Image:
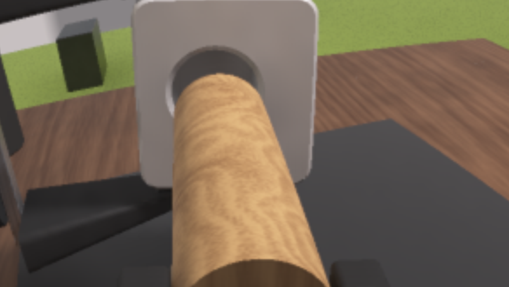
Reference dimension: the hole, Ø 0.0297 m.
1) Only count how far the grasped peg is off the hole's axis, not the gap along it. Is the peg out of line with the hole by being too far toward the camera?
No
